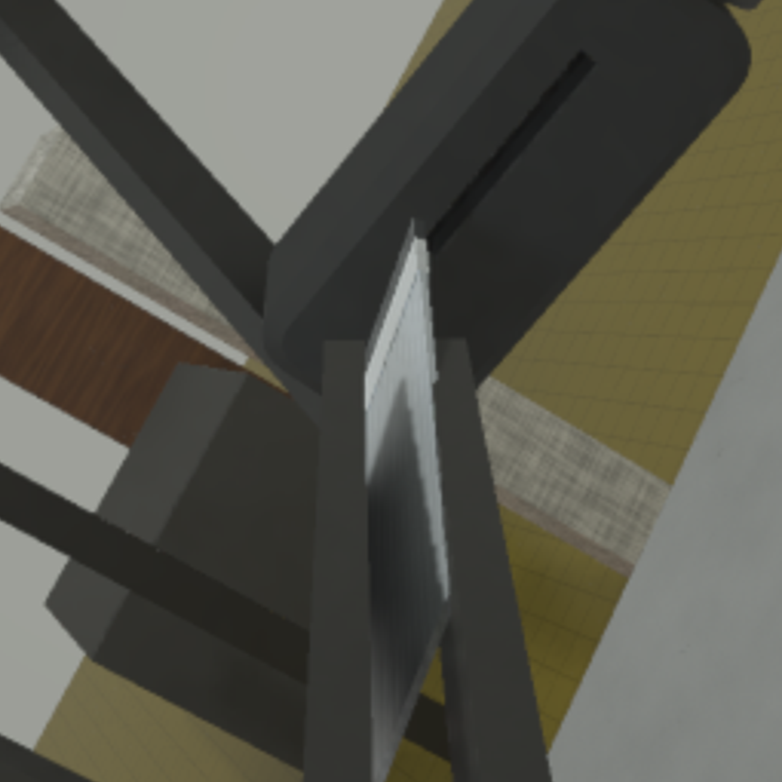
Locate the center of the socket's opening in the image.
x=506, y=157
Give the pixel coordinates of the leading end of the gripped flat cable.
x=378, y=330
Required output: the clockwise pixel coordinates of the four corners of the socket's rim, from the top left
x=580, y=53, x=596, y=64, x=434, y=257, x=418, y=246
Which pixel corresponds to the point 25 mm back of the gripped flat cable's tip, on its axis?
x=384, y=490
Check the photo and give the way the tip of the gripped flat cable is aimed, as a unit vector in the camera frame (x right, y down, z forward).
[0.00, -0.35, 0.94]
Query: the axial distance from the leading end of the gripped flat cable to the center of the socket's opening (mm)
7
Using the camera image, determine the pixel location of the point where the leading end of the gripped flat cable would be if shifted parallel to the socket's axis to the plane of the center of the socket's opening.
x=377, y=291
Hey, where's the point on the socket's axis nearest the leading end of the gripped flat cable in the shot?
x=513, y=191
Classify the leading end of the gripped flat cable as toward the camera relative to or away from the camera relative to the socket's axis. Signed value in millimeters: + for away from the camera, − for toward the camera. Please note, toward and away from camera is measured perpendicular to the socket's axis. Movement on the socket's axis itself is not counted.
12
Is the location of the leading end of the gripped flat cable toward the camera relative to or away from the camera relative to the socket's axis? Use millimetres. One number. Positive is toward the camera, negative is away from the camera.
-12
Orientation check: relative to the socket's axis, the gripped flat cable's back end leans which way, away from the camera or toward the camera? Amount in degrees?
0°
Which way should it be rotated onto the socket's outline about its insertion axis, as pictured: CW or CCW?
CW
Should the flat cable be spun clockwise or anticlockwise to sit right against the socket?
clockwise
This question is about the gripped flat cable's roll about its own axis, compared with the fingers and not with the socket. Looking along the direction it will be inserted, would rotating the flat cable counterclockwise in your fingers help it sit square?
Yes
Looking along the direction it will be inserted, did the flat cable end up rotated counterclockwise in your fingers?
No
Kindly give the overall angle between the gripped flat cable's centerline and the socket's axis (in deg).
0
